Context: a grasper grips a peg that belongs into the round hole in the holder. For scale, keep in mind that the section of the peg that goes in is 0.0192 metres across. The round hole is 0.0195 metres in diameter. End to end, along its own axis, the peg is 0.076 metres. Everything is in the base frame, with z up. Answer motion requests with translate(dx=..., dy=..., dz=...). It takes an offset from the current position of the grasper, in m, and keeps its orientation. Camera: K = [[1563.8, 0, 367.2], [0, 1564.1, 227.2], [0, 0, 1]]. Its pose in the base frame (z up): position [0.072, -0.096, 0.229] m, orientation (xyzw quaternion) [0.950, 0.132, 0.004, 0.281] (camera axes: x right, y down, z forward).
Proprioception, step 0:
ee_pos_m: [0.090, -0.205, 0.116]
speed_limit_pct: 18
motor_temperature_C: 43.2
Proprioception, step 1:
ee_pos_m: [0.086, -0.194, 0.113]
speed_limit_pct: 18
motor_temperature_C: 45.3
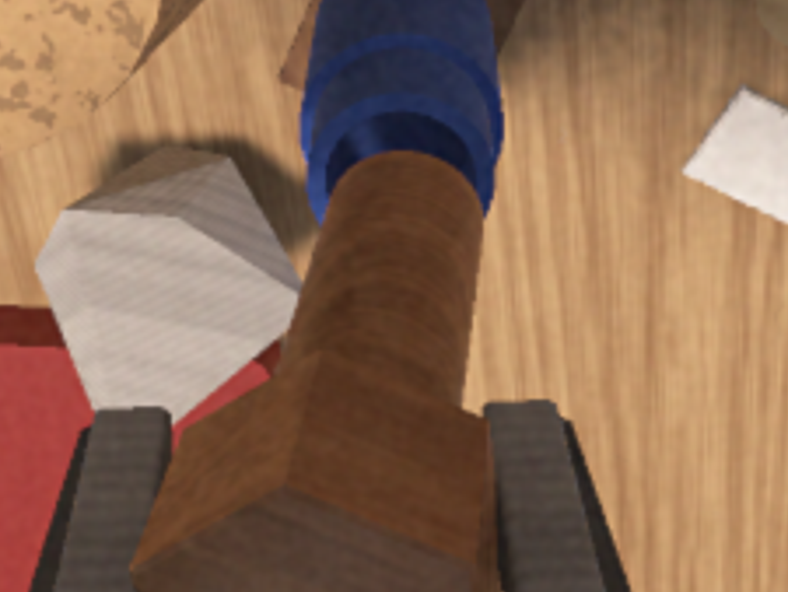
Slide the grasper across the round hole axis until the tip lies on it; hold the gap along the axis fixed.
translate(dx=-0.001, dy=0.000, dz=0.000)
